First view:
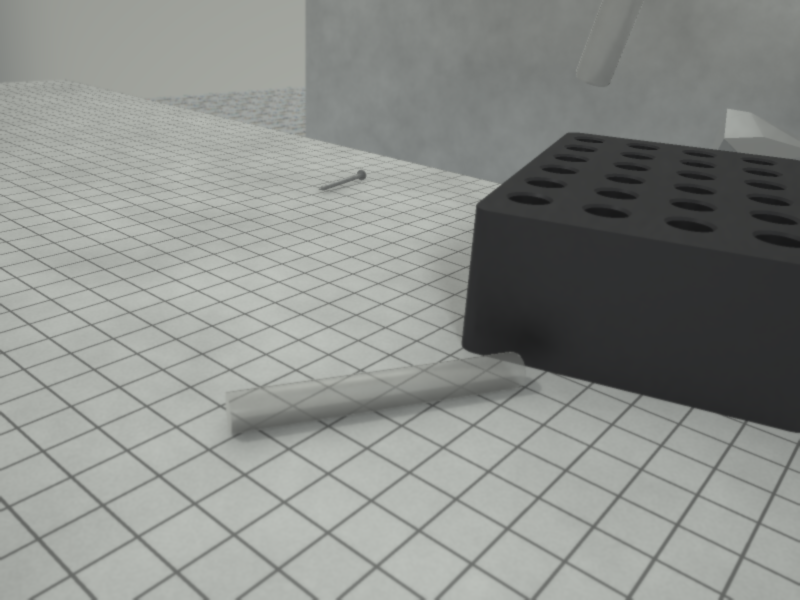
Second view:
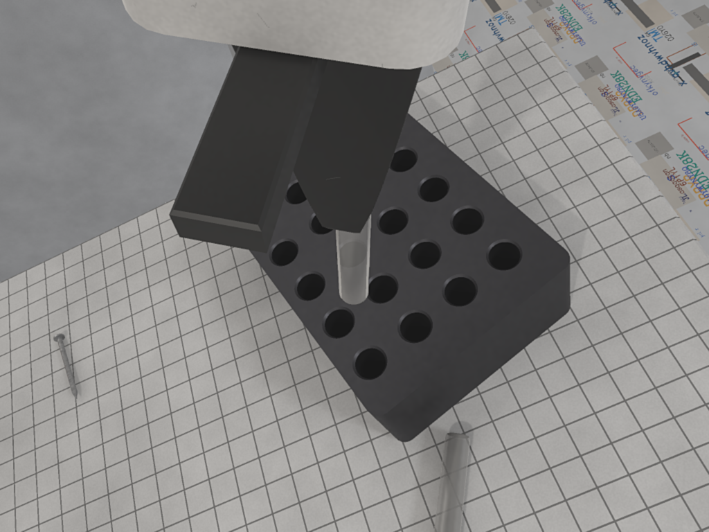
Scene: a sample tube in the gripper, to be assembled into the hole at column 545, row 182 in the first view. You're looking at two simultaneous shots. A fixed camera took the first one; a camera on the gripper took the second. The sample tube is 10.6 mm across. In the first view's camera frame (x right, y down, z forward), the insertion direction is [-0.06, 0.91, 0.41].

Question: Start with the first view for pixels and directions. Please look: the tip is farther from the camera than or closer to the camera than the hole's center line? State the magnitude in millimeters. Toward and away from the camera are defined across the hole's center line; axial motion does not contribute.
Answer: Closer, 15.6 mm

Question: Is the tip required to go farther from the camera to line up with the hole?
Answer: Yes

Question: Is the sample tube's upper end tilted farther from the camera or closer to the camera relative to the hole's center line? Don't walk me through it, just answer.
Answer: Closer

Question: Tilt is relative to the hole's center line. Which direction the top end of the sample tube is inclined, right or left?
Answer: It is inclined to the right.

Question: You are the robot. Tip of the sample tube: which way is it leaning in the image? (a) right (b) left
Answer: b

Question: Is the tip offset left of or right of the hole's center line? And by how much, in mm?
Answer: Right, 9.2 mm

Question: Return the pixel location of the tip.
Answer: [591, 80]

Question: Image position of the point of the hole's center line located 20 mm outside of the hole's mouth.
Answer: [554, 122]

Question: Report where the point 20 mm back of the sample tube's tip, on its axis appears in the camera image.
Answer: [619, 10]

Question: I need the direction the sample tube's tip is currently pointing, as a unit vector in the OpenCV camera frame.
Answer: [-0.20, 0.76, 0.61]

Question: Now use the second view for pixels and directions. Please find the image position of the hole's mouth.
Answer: [338, 322]

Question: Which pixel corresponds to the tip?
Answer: [353, 292]

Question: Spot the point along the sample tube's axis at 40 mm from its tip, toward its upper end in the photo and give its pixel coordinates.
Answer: [353, 236]

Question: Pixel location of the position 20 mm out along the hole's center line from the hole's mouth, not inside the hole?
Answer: [322, 303]

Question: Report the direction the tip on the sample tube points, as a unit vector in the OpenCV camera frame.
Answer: [0.01, 0.47, 0.88]

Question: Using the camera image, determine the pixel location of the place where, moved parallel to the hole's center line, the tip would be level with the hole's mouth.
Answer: [378, 328]

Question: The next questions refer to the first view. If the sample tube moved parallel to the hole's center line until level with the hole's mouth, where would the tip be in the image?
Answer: [572, 197]
